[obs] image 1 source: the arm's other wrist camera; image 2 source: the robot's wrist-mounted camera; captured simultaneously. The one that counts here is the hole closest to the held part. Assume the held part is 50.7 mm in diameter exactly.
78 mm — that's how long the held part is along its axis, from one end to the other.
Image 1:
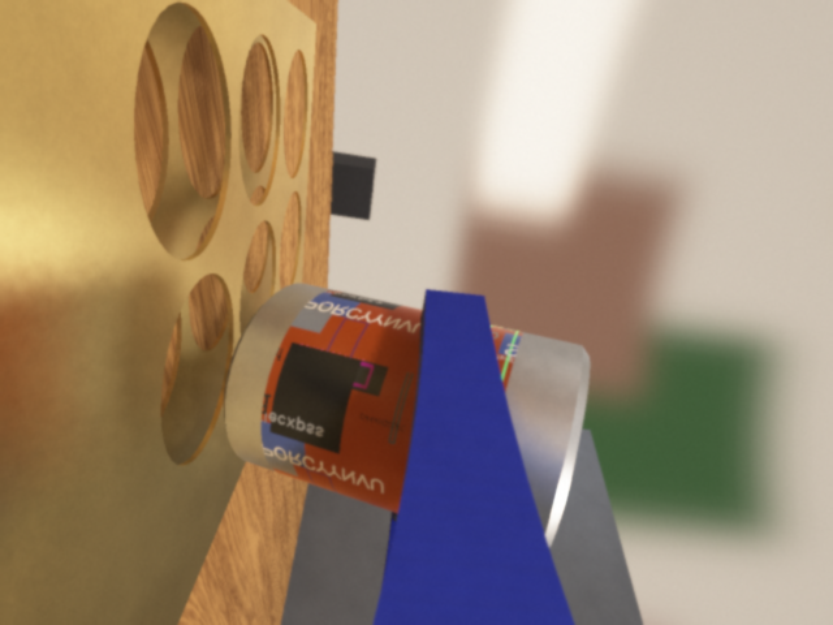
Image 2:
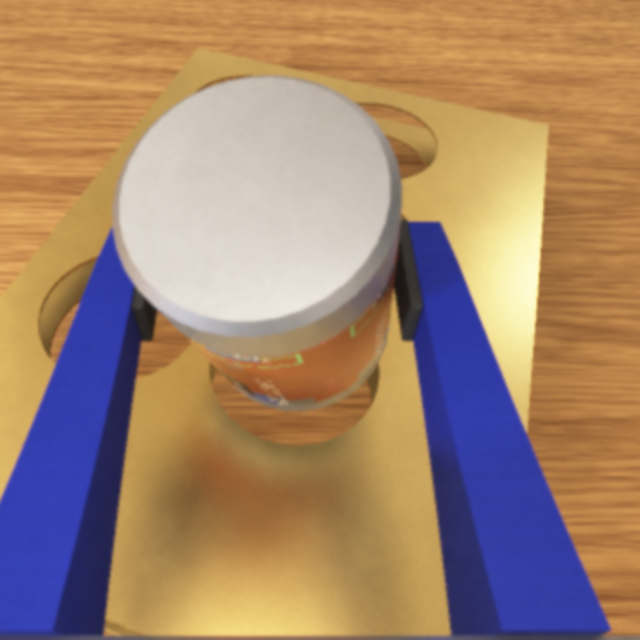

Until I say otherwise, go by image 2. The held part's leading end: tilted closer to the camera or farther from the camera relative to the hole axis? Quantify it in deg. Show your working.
Leading end at (298, 321)
50 mm back along its center line: (274, 252)
If it were straight, that would be at (312, 191)
The difference has a component of 54.8 px closer to the camera
At about 3.3 px/mm, that's 54.8 / 3.3 = 16.6 mm
Its tail end leans asin(16.6 / 50) = 19° that way, so its leading end points farther from the camera
Answer: 19 degrees farther

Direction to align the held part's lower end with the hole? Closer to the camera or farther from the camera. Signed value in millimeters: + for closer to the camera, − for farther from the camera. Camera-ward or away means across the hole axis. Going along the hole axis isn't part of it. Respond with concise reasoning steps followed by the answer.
Image 2: leading end at (298, 321), hole at (294, 364)
Image 1: leading end at (279, 371), hole at (204, 367)
Let g be the gap along the axis, d the offset away from image 2's camera, and s the offset to the right in image 2
s ≈ -0.4 mm
In image 2 it looks 12.0 mm out along the axis: 0.52 g + 0.85 d = 12.0
In image 1 it looks 19.3 mm out along the axis: 0.95 g + 0.21 d + 0.22 s = 19.3
Solving: g = 20.0 mm, d = 1.9 mm
Answer: 1.9

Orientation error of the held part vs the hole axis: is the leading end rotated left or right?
right
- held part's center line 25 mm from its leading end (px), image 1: (361, 393)
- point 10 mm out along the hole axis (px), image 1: (241, 372)
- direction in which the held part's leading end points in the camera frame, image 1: [-0.94, -0.22, 0.25]
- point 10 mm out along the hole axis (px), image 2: (296, 346)
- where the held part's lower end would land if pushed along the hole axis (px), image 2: (293, 358)
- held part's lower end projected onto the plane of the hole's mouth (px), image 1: (206, 362)

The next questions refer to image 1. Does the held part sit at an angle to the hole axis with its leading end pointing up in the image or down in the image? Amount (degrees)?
8 degrees up
